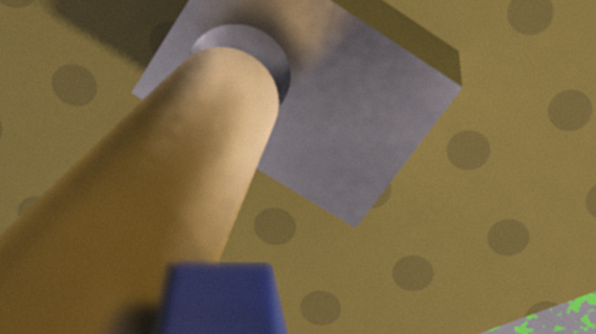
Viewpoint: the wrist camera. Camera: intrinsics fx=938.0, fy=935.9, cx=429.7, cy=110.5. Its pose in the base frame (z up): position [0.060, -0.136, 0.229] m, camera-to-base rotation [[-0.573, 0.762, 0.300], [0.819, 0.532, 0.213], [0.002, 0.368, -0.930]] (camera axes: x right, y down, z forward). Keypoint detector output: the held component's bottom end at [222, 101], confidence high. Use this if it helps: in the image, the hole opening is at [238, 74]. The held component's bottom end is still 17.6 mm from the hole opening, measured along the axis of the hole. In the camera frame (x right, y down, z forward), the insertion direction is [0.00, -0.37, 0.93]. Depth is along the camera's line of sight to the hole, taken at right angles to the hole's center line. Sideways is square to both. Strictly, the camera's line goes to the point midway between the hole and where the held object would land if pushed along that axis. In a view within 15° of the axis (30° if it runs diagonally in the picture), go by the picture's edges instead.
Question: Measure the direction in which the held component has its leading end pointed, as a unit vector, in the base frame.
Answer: [0.14, 0.03, -0.99]
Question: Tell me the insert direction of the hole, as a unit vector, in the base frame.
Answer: [0.00, 0.00, -1.00]
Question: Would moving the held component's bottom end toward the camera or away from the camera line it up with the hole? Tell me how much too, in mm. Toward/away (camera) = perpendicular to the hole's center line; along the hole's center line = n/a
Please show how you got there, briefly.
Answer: Leading end at [222, 101], hole at [238, 74]
Gap along the axis ≈ 17.6 mm
Pushed straight in, it lands at [238, 73]
Its miss has a component of 0.4 px toward the camera
Scale that way ≈ 4.06 px/mm
Offset = 0.4 / 4.06 = 0.1 mm
Answer: Away, 0.1 mm
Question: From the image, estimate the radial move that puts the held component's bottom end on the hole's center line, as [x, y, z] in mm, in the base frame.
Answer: [0.1, 0.1, 0.0]
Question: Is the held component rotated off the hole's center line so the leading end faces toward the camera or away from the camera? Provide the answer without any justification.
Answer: Away
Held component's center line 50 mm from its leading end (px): [174, 173]
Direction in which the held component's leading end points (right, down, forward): [-0.06, -0.24, 0.97]
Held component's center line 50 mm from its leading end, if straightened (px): [159, 213]
